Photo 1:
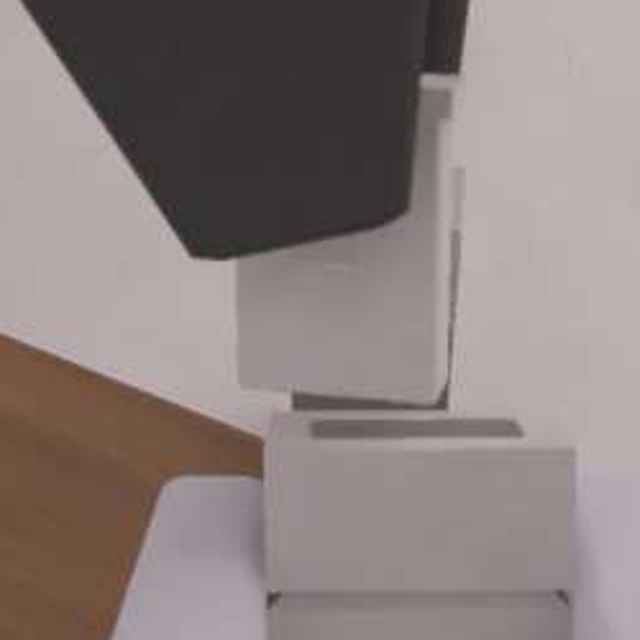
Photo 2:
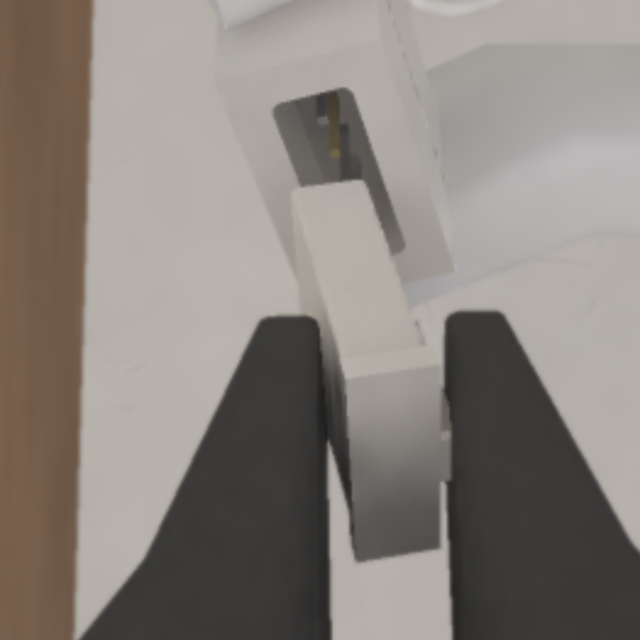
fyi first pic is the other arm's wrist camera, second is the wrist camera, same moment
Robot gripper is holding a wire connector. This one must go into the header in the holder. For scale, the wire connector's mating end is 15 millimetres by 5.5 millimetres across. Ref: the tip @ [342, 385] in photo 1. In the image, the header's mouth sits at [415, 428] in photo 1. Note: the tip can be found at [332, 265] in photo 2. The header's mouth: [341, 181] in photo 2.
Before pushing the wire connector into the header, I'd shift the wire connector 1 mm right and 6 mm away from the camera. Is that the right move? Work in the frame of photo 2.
Not yet. That move goes the wrong way. Tilt the wire connector's tail end 10 deg left and 3 deg away from the camera, pivoting on its tip. Twist it 14 deg counterclockwise, as seen from its tail end. Move the wire connector 1 mm right and 6 mm toward the camera. Then push it straight in.
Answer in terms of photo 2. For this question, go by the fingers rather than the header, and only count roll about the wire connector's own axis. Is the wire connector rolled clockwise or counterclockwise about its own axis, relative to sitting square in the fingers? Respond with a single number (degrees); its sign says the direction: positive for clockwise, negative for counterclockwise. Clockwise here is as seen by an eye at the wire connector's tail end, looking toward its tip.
0
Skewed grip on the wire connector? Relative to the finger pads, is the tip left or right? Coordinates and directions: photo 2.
left
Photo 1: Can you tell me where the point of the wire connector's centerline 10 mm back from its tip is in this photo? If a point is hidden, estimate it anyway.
[343, 256]
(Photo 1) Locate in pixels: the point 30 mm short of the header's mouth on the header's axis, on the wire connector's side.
[416, 12]
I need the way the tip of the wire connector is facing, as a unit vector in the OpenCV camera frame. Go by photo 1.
[0.00, 0.96, 0.29]
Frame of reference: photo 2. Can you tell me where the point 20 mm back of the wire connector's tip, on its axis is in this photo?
[386, 438]
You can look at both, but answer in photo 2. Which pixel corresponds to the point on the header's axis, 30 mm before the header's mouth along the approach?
[351, 471]
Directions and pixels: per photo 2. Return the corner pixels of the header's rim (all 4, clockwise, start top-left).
[268, 106], [350, 85], [408, 251], [332, 269]
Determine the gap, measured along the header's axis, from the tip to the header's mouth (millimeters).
3 mm
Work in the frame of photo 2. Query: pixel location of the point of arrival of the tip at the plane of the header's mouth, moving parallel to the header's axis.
[331, 242]
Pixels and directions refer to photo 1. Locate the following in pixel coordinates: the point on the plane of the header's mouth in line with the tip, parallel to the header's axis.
[343, 421]
